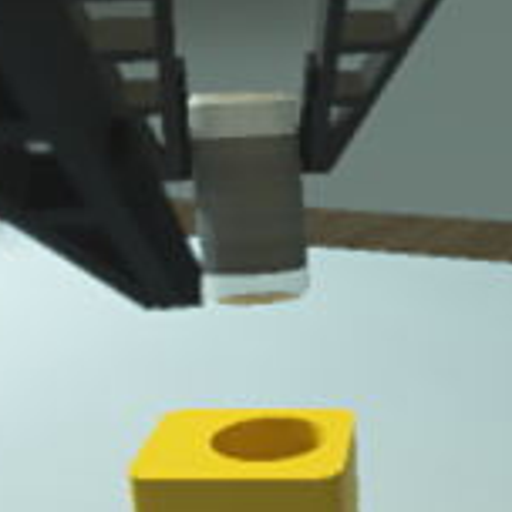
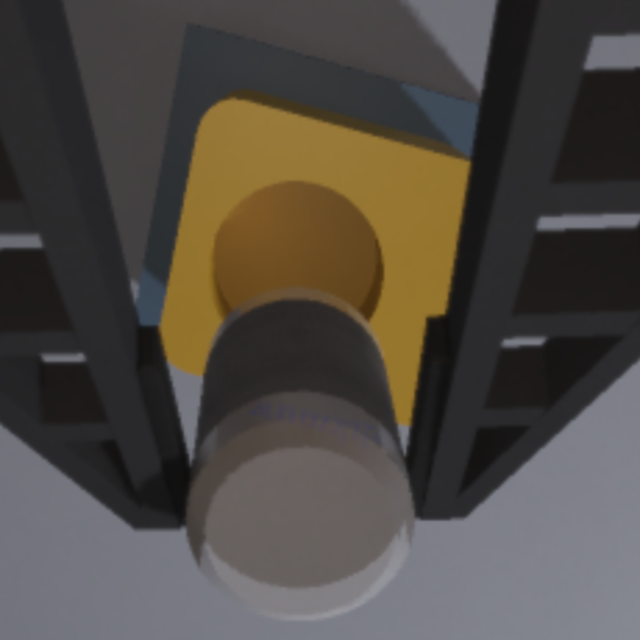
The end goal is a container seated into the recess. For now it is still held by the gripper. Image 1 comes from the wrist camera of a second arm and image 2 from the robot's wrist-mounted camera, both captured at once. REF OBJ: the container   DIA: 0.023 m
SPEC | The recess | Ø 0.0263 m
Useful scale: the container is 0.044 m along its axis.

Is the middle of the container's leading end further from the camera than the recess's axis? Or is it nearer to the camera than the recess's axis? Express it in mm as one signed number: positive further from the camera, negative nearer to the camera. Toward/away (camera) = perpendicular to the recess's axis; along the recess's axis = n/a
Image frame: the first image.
7

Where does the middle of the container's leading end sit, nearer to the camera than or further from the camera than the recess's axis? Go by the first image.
Further

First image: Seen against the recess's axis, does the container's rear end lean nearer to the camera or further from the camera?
Further
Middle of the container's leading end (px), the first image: (258, 298)
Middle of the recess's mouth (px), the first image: (268, 438)
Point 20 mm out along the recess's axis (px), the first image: (262, 354)
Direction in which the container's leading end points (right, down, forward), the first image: [0.05, 0.96, 0.26]
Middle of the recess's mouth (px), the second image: (296, 274)
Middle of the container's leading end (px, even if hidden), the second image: (294, 370)
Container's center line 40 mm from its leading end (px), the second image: (300, 517)
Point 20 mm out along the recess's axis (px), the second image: (297, 300)
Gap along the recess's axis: 31 mm
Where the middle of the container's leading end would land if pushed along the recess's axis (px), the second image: (293, 321)
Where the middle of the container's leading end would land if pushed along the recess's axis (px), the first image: (268, 426)
